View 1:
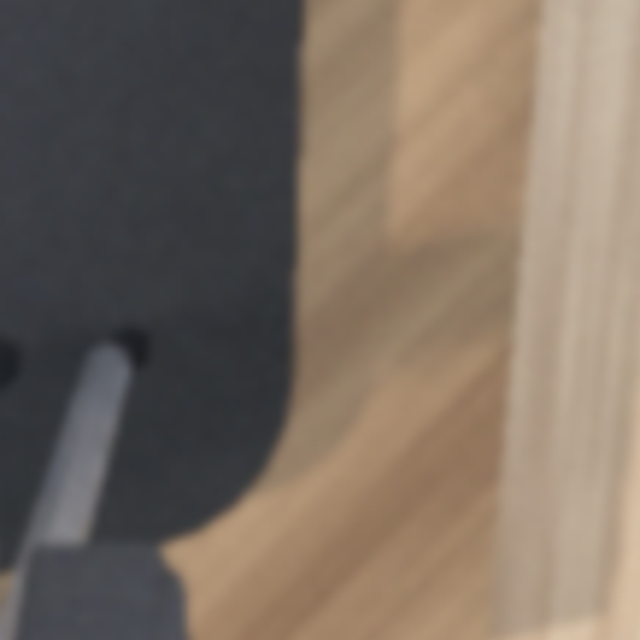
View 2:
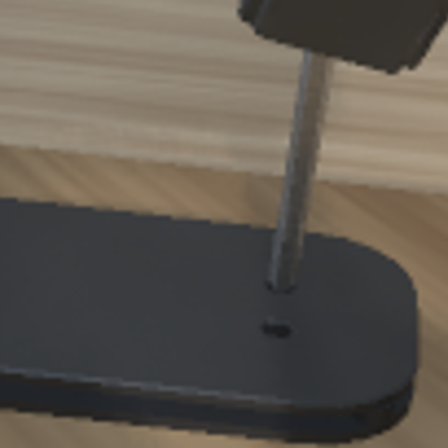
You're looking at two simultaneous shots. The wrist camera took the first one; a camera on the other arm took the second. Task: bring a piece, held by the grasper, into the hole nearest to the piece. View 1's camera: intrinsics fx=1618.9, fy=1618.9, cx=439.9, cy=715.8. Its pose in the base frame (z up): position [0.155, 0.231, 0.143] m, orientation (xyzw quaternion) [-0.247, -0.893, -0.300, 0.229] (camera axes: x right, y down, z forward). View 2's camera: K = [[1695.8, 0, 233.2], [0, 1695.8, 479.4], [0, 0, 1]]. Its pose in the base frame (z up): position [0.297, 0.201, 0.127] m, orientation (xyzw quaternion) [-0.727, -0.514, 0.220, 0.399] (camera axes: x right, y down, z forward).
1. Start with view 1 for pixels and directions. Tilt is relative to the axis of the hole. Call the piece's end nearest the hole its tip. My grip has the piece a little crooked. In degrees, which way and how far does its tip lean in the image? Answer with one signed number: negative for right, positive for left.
-29°
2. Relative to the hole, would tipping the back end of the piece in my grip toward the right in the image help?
Yes
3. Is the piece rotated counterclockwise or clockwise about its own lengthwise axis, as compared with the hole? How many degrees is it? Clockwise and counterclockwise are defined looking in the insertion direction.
Can't tell exactly from this view: probably between 9° clockwise and 26° counterclockwise. I'd look again from closer, or from another side.
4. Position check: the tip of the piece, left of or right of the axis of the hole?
Left
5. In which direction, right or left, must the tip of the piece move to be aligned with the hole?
Right
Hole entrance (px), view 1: (130, 352)
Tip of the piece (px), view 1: (108, 363)
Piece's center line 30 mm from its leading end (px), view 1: (68, 499)
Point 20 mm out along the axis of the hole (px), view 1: (242, 422)
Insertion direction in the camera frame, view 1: [-0.56, -0.42, 0.72]
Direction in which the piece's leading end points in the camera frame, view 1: [-0.09, -0.49, 0.87]
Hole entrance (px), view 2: (280, 284)
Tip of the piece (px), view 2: (282, 280)
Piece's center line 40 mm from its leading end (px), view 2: (314, 83)
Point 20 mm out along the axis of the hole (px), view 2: (298, 144)
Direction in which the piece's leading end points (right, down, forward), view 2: [-0.06, 0.43, 0.90]
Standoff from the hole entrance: 2 mm
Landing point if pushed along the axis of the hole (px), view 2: (280, 295)
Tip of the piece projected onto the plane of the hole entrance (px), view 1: (98, 356)
